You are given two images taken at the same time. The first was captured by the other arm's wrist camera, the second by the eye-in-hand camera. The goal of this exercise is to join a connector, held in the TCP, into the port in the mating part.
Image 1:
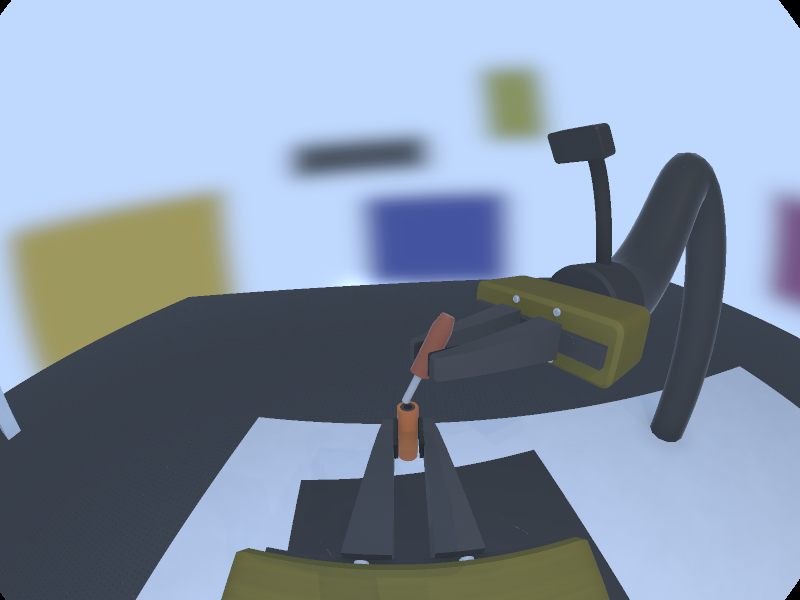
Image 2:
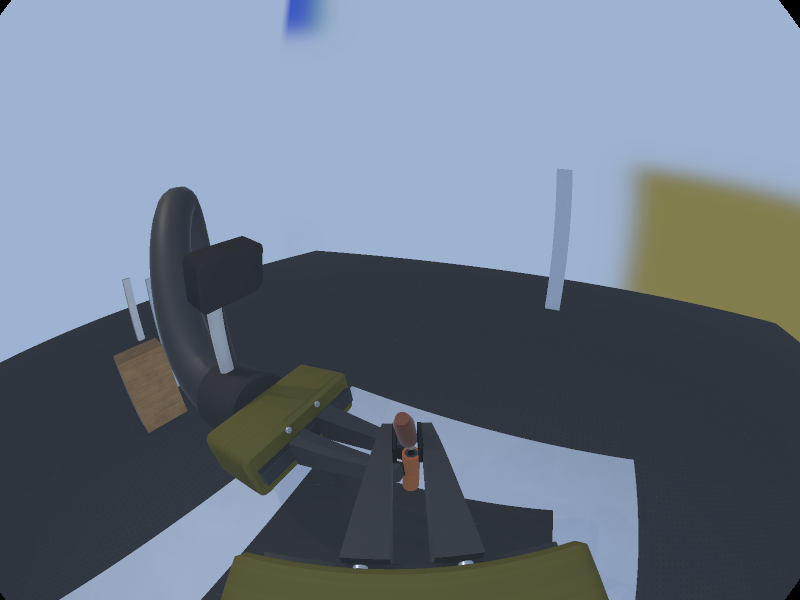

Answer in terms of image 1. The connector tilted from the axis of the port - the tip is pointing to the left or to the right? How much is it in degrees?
left, 25°

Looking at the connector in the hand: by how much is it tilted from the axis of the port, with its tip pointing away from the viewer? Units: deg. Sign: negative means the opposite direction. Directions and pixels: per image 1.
-6

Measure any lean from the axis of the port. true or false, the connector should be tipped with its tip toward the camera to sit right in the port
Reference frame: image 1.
false

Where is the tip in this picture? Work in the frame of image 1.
(404, 402)

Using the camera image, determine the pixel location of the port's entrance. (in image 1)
(407, 406)

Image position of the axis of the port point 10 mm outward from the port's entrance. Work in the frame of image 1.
(407, 391)

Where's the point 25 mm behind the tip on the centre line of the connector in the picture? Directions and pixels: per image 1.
(425, 361)

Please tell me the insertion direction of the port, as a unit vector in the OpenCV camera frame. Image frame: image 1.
[0.03, 0.96, 0.28]

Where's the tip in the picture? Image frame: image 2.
(411, 447)

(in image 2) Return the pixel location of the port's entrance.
(411, 452)

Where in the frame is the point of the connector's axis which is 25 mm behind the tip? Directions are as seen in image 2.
(407, 435)

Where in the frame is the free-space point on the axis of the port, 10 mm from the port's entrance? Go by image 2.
(411, 442)

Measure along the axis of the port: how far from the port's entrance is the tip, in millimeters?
3.5 mm

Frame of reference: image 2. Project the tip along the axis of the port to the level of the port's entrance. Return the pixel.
(411, 450)

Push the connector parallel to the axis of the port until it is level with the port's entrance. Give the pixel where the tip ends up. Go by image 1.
(404, 407)
